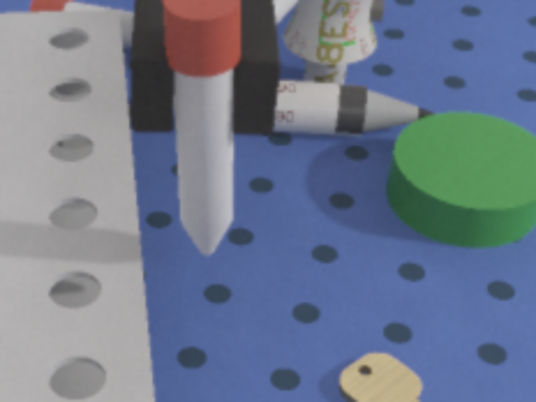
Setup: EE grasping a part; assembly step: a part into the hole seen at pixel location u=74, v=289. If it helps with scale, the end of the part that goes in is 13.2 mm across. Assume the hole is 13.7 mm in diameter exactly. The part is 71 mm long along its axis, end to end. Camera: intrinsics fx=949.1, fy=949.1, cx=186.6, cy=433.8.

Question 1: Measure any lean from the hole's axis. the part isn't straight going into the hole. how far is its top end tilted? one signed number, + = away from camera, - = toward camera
-3.0°

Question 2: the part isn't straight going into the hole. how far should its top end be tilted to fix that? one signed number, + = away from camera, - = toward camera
+3.0°

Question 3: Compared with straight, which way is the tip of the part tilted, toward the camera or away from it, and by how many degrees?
Away from the camera, 3.0°

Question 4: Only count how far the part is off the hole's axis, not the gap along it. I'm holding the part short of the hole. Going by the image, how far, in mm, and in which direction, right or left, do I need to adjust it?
34.8 mm, left

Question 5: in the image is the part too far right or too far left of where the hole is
too far right

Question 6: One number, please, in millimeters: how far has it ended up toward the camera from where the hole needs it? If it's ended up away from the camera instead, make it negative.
-12.3 mm

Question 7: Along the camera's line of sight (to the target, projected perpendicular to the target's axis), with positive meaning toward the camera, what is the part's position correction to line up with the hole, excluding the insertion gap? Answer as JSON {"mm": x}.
{"mm": 12.3}

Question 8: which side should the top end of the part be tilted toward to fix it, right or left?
right

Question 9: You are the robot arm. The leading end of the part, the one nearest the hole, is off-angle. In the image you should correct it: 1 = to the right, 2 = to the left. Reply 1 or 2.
2

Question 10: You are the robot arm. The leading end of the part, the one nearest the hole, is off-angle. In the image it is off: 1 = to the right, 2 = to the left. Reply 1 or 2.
1
